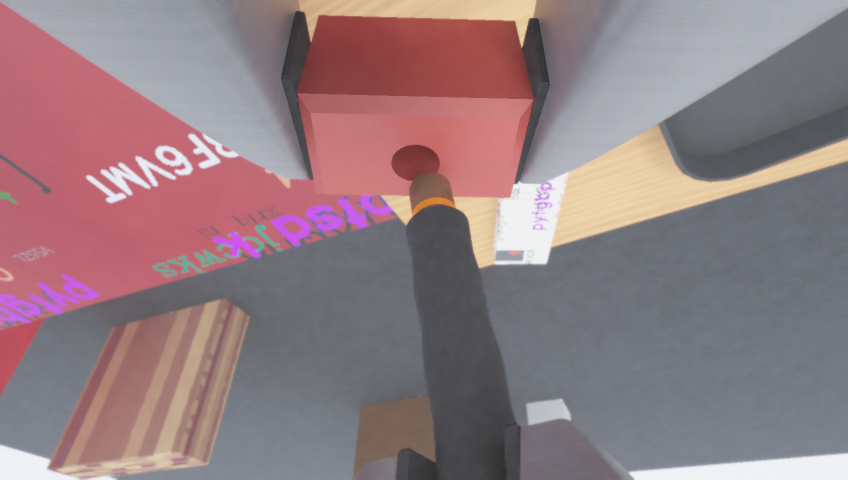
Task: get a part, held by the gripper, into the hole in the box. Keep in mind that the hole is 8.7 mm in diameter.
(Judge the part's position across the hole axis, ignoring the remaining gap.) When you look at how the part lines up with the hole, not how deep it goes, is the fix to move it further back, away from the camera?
No

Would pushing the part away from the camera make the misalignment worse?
Yes

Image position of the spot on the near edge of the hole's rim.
[415, 144]

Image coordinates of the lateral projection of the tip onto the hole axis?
[415, 175]

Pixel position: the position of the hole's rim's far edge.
[415, 181]

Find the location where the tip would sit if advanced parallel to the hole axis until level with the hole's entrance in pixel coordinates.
[429, 176]

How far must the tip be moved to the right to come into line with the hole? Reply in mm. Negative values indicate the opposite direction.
-3

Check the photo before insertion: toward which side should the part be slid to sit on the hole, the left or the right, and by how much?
The left, 3 mm

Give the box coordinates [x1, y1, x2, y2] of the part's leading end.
[408, 171, 450, 204]

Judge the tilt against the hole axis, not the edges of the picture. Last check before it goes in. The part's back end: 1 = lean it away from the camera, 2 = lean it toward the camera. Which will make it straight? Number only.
1

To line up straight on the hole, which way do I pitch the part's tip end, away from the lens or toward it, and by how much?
Toward the lens, 3°

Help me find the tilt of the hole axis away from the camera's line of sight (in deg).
42°

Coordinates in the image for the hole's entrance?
[415, 163]

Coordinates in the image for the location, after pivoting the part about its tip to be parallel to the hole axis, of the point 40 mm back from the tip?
[431, 409]

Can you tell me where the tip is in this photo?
[429, 188]

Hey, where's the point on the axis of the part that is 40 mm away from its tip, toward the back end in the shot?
[469, 399]

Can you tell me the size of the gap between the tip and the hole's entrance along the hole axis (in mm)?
3 mm

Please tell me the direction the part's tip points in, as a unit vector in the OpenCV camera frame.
[-0.12, -0.73, 0.67]
